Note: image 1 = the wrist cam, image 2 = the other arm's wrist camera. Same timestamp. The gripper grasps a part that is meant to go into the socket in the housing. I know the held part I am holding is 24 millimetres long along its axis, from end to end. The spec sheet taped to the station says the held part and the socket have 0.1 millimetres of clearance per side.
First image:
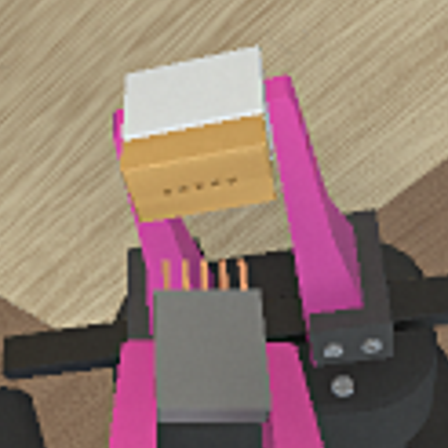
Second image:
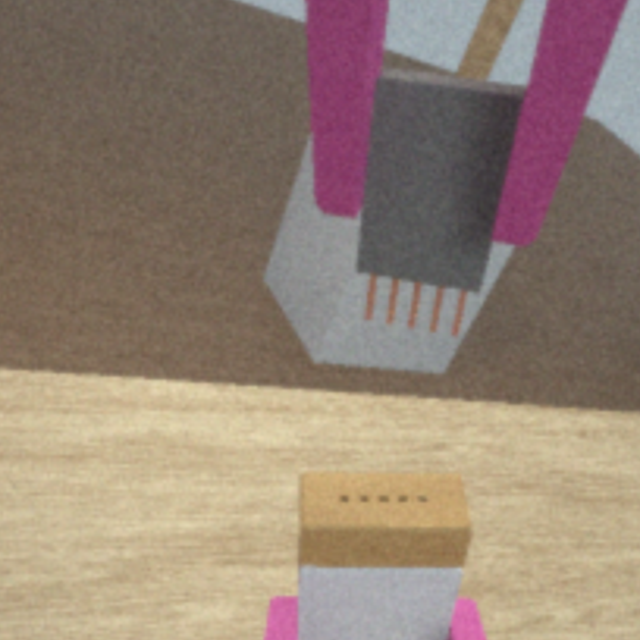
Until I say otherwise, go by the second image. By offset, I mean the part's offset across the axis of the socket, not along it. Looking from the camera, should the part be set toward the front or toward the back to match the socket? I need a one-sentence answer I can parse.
It should be set toward the front.
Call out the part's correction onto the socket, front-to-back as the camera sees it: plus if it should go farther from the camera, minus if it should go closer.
-6.0 mm
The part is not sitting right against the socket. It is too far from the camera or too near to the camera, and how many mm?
Too far from the camera, by 6.0 mm.
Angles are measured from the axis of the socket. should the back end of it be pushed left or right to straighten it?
left
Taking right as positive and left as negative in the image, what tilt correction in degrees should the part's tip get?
2°
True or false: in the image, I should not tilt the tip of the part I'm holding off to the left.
True
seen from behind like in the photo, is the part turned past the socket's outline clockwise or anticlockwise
clockwise
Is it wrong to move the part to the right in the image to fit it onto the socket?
Yes
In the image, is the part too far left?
No
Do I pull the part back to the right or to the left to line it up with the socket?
left
